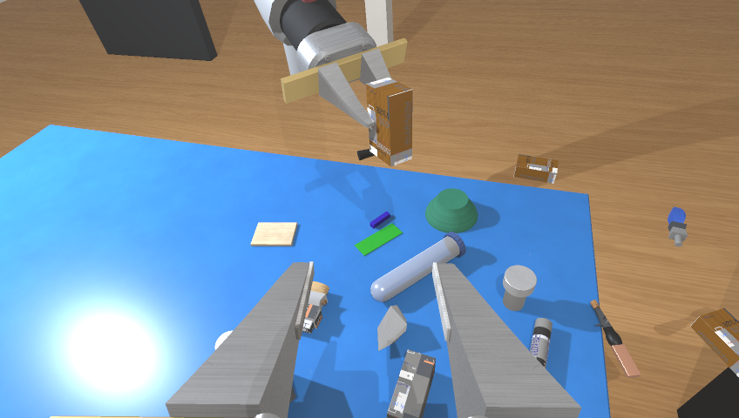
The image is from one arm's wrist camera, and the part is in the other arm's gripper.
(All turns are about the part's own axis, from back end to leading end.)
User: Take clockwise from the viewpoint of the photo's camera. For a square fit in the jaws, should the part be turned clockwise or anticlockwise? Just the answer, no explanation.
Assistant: anticlockwise

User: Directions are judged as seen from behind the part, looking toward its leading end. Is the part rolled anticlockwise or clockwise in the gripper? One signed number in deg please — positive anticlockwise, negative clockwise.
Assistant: 4.8

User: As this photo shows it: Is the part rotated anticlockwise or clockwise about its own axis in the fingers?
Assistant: clockwise
